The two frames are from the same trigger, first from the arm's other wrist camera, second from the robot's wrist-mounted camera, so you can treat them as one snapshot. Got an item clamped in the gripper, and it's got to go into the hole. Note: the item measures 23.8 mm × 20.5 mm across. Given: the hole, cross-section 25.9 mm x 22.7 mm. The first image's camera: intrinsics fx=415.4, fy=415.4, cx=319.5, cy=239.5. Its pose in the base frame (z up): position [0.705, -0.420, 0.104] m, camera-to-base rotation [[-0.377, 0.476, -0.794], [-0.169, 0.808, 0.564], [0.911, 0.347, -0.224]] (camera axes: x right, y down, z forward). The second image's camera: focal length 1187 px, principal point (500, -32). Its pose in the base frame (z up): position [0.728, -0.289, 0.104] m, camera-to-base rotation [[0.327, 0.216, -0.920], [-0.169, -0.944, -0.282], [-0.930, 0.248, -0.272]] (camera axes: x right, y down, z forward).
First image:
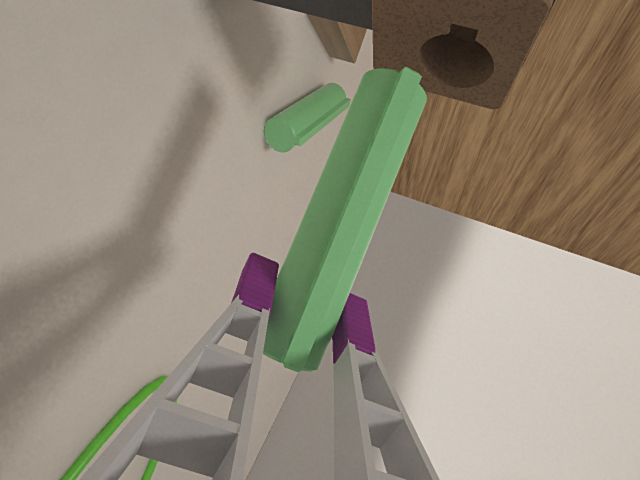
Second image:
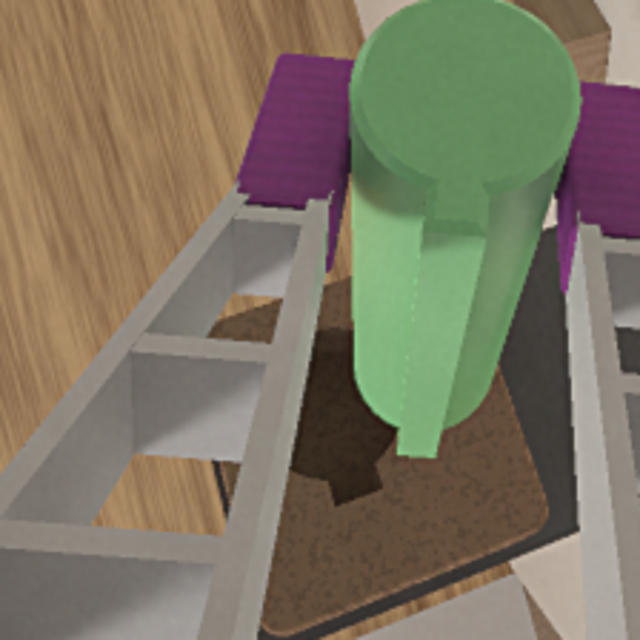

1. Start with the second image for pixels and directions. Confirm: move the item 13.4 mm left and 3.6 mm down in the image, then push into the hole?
No. Tilt the item's back end 5° down in the image, pivoting on its tip. Turn it 24° counterclockwise, as seen from its back end. Then make that move, and push it straight in.
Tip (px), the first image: (394, 88)
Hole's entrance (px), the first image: (455, 63)
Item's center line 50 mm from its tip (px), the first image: (331, 241)
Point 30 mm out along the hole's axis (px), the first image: (420, 148)
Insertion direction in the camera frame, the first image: [0.39, -0.90, 0.19]
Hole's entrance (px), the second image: (331, 401)
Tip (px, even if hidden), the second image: (424, 360)
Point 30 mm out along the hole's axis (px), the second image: (330, 362)
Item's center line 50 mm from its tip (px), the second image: (444, 233)
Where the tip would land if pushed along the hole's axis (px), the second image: (418, 379)
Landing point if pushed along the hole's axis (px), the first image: (411, 48)
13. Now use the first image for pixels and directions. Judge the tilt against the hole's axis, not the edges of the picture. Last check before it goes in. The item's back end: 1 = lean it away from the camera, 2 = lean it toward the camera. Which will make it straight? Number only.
2
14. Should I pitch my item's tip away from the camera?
Yes.
